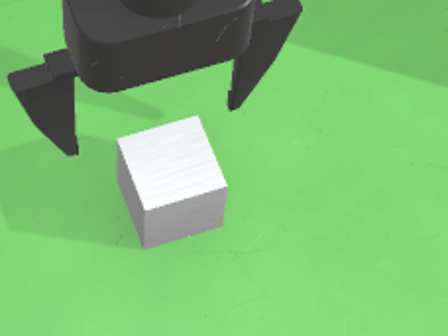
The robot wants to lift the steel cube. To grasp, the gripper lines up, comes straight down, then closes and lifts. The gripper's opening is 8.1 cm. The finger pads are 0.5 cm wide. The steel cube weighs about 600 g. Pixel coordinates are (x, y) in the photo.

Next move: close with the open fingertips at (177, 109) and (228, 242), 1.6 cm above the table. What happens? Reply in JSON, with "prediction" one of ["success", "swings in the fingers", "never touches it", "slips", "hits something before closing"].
{"prediction": "success"}
